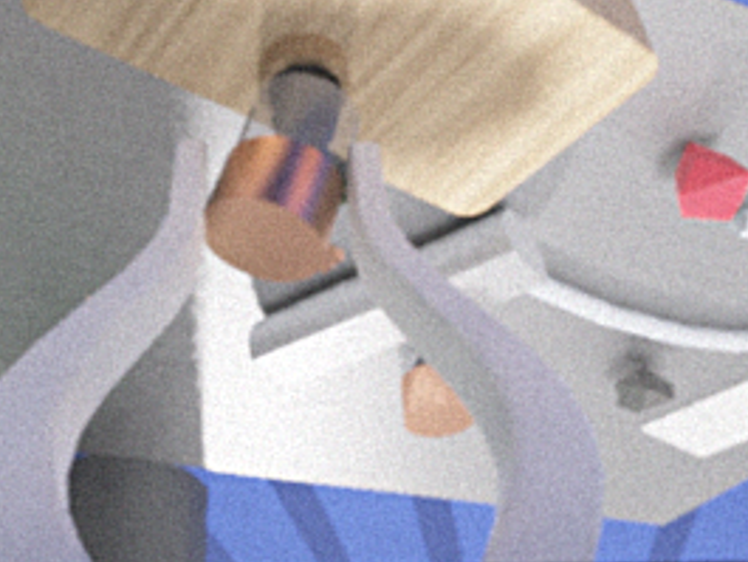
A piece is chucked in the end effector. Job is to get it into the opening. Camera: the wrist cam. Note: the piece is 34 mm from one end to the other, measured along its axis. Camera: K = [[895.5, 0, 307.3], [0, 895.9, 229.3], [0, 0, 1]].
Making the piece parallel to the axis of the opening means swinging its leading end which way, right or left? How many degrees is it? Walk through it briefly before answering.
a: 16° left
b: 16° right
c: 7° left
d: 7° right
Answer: Leading end at (314, 95)
30 mm back along its center line: (268, 221)
If it were straight, that would be at (321, 226)
The difference has a component of 52.5 px left
At about 6.33 px/mm, that's 52.5 / 6.33 = 8.3 mm
Its back end leans asin(8.3 / 30) = 16° that way, so its leading end points right
Final answer: a

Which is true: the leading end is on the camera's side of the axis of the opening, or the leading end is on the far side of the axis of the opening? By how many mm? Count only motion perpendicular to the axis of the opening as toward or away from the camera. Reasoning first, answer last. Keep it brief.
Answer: Leading end at (314, 95), opening at (304, 91)
Gap along the axis ≈ 3.7 mm
Pushed straight in, it lands at (313, 81)
Its miss has a component of 9.6 px towards the camera
Scale that way ≈ 4.1 px/mm
Offset = 9.6 / 4.1 = 2.3 mm
Final answer: 2.3 mm to the camera's side
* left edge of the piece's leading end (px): (284, 91)
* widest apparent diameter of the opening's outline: 70 px
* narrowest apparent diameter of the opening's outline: 52 px
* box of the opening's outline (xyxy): [269, 64, 339, 116]
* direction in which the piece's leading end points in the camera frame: [0.24, -0.76, 0.61]
